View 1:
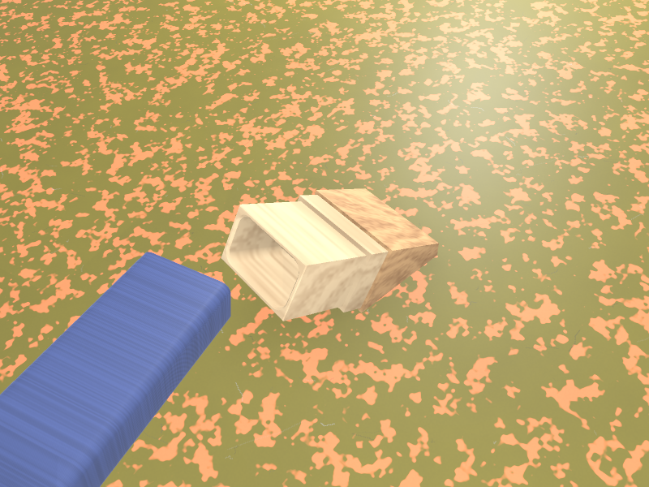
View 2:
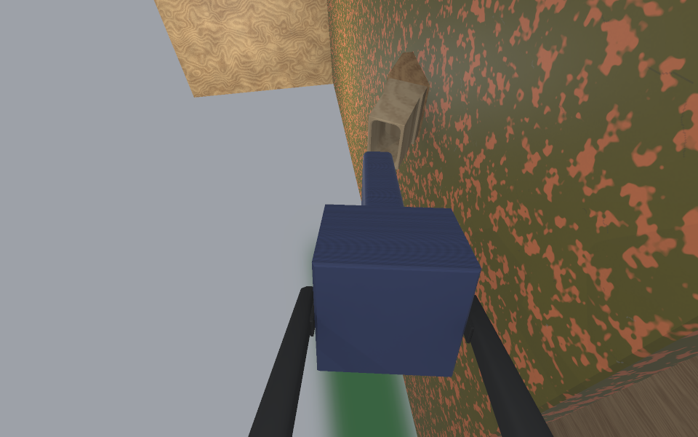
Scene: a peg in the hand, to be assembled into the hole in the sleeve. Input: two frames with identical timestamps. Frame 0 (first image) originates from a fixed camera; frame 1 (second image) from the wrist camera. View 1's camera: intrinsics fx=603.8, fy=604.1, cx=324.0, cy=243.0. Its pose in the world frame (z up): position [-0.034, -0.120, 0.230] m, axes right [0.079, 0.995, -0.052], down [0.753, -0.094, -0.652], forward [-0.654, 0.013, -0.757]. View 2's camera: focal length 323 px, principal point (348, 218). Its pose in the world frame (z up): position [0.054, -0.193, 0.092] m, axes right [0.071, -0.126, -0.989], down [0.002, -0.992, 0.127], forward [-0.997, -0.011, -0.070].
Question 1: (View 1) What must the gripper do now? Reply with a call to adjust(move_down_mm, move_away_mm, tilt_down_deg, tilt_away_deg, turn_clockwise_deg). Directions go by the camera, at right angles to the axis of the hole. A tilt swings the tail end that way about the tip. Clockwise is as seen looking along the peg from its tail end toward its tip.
adjust(-4.9, -4.6, -32, 6, 4)

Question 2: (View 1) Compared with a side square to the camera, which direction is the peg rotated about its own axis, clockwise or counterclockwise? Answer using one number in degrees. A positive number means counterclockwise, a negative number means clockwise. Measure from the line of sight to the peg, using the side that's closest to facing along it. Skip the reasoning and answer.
29
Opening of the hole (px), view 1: (260, 261)
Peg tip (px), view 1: (187, 285)
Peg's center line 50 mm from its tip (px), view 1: (97, 387)
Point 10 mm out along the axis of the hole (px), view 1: (241, 264)
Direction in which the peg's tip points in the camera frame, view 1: [0.41, -0.59, 0.70]
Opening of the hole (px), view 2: (384, 144)
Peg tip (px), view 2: (376, 177)
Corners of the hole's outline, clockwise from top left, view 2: (371, 119), (400, 127), (395, 167), (369, 159)
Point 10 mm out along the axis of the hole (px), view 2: (379, 153)
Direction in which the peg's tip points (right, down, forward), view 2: [0.04, -0.49, 0.87]
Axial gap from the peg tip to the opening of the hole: 33.2 mm
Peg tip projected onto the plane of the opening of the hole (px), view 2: (392, 147)
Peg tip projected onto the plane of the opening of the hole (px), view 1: (254, 274)
